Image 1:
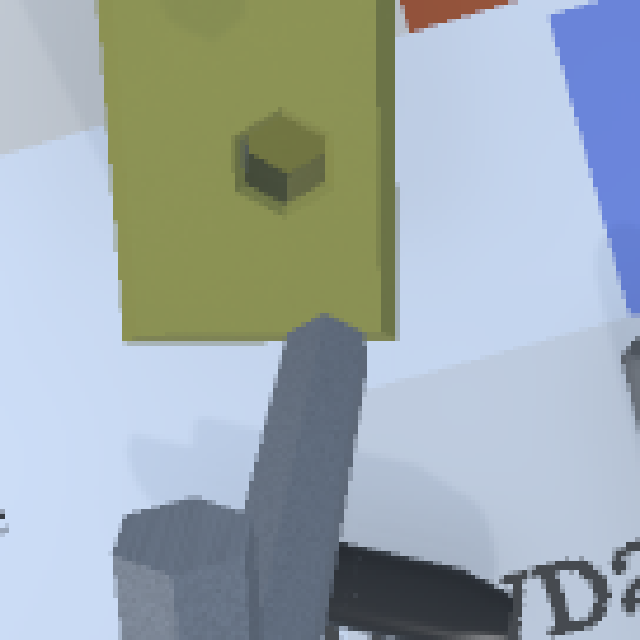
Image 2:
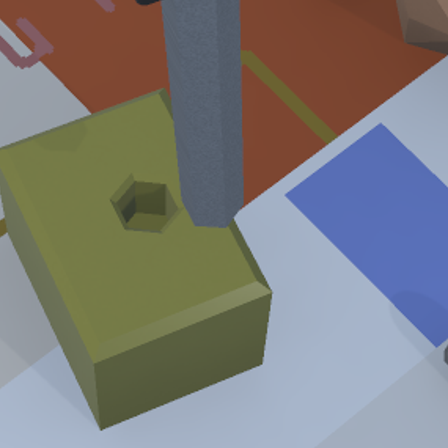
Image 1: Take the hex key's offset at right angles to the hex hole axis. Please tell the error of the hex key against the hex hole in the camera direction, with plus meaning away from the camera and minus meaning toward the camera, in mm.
+13 mm
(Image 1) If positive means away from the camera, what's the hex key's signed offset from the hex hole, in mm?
+13 mm
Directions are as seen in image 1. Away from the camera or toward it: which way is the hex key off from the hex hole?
away
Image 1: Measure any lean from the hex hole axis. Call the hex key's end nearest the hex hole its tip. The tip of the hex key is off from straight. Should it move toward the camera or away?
away
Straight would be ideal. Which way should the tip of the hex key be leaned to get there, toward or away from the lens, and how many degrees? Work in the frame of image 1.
Away from the lens, 2.6°
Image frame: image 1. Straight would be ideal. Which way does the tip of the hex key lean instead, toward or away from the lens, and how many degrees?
Toward the lens, 2.6°
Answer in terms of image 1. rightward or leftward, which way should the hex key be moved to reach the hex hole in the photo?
leftward
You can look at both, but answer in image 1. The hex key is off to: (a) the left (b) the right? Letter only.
b
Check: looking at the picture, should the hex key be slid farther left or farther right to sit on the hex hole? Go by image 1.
Farther left
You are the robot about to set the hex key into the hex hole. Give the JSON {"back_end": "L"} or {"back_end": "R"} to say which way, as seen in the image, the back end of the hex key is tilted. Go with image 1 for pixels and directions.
{"back_end": "L"}
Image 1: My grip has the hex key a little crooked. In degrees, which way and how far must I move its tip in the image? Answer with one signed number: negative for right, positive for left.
4.3°
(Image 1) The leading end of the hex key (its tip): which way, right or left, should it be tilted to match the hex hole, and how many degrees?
Left, 4.3°
